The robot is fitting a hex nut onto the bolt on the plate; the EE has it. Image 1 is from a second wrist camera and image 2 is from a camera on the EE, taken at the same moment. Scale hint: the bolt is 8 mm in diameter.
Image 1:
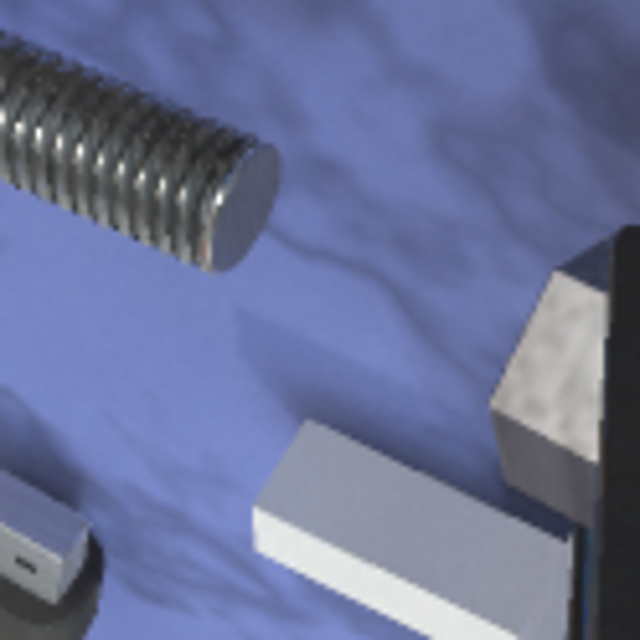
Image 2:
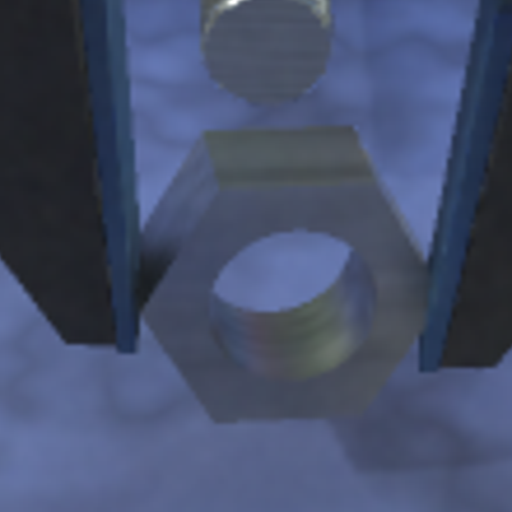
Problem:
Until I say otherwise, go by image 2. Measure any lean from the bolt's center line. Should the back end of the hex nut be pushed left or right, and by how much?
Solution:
Left, 7°
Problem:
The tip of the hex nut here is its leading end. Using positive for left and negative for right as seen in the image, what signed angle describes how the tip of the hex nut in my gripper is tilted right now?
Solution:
7°
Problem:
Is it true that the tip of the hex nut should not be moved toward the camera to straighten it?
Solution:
No
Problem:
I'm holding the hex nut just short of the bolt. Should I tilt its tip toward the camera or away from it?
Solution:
Toward the camera.
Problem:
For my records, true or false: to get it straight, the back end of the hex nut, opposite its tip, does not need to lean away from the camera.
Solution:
False
